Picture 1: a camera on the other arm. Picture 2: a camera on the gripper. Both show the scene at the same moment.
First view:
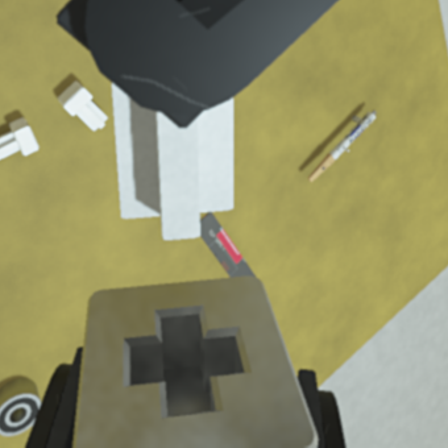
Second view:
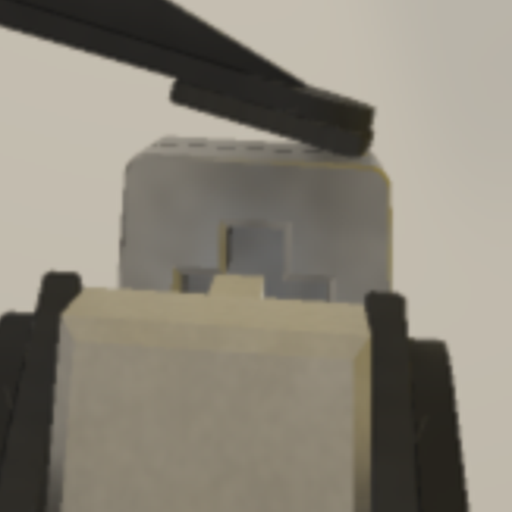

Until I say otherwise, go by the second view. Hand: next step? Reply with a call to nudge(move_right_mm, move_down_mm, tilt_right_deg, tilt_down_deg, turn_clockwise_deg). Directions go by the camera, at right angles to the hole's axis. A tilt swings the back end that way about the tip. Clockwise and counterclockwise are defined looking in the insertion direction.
nudge(0.4, 0.5, 0, 0, 0)
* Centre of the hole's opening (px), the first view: [185, 354]
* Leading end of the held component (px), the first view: [176, 207]
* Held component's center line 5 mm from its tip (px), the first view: [174, 167]
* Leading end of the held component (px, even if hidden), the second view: [237, 365]
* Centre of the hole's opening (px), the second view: [253, 313]
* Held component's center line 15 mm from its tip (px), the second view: [225, 423]
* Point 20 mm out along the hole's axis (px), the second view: [243, 367]
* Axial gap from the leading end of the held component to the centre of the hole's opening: 21.6 mm
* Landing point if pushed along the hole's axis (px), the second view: [249, 307]
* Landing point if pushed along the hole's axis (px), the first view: [181, 357]
